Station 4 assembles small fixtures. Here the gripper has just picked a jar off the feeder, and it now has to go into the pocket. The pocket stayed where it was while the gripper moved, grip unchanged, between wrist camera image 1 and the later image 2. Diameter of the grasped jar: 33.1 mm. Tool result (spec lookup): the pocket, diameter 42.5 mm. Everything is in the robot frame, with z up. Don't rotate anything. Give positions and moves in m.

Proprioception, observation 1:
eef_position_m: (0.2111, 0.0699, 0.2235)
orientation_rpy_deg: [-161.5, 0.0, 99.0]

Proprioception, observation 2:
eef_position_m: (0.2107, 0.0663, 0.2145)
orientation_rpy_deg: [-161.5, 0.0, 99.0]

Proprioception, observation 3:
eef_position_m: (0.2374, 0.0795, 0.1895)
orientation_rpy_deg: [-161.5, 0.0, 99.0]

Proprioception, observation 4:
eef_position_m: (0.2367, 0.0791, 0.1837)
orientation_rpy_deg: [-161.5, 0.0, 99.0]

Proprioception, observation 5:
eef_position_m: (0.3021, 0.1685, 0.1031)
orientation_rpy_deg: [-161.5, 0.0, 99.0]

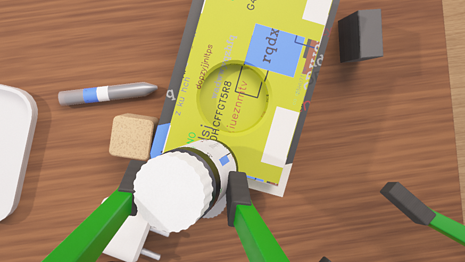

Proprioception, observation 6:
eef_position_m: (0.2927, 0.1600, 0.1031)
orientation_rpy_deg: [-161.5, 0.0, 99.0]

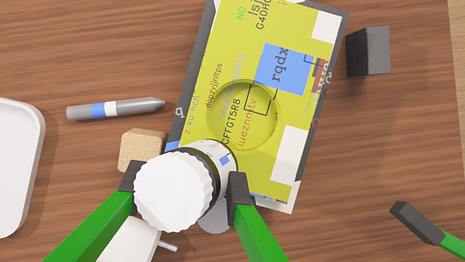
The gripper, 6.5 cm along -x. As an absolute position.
(0.2277, 0.1600, 0.1031)

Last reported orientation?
[-161.5, 0.0, 99.0]
